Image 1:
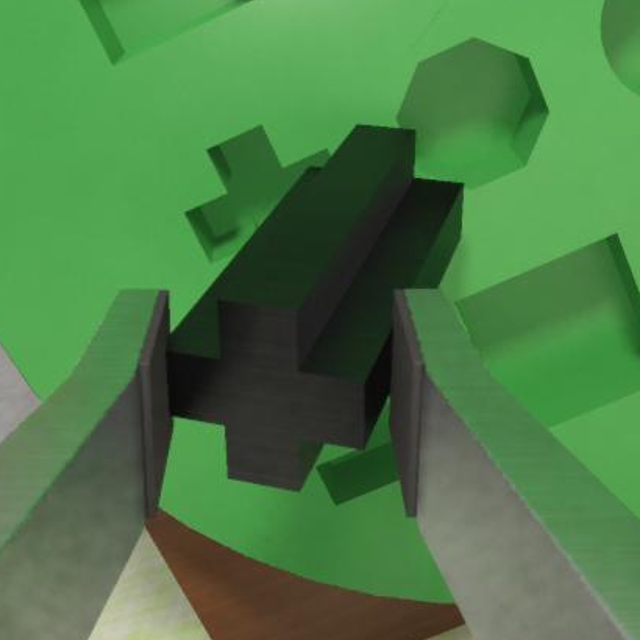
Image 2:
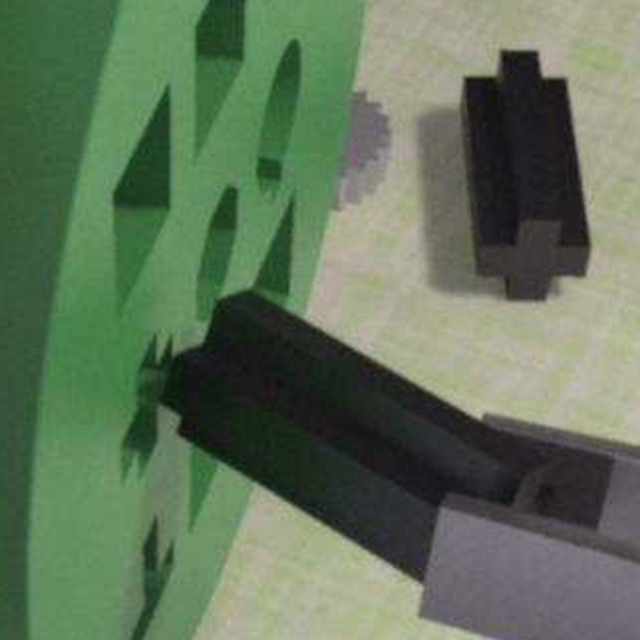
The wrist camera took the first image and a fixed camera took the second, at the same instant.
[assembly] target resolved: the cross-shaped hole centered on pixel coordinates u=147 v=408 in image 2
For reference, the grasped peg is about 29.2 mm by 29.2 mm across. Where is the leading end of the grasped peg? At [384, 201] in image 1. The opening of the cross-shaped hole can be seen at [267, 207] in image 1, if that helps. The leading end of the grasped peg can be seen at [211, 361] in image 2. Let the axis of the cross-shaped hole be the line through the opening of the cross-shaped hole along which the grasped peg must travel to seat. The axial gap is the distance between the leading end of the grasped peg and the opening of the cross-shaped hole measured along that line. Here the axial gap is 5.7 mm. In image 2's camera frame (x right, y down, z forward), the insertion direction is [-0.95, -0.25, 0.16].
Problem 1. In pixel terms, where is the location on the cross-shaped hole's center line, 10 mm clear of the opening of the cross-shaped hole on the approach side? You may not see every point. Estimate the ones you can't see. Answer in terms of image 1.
[267, 222]
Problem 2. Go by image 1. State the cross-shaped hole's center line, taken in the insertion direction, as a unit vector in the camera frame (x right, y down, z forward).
[-0.03, -0.35, 0.94]
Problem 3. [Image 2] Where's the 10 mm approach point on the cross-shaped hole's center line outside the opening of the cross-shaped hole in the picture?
[199, 421]
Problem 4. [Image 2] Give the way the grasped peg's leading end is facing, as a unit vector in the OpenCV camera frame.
[-0.79, -0.51, 0.35]
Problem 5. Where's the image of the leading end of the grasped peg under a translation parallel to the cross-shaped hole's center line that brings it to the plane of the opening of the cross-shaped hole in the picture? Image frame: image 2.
[183, 354]
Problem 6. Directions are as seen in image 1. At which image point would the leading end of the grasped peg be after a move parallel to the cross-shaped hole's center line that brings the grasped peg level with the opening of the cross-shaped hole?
[382, 193]
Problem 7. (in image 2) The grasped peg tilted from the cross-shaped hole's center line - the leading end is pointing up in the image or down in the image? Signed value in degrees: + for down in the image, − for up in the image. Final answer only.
-15
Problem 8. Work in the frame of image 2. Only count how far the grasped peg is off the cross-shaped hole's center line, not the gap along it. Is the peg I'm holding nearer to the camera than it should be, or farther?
It's farther than it should be.
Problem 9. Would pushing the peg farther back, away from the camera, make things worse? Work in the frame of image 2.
Yes
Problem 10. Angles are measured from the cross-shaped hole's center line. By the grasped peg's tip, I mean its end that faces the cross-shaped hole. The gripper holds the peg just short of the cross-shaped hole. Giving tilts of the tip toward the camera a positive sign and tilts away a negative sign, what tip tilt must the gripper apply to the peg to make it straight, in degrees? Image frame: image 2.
+14°
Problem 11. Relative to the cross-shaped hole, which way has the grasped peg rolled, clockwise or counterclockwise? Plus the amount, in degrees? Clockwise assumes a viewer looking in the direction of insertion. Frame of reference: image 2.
25 degrees clockwise
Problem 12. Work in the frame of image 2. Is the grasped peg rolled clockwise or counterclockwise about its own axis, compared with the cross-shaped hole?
Clockwise
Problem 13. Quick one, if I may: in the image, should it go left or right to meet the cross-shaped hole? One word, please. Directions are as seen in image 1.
left
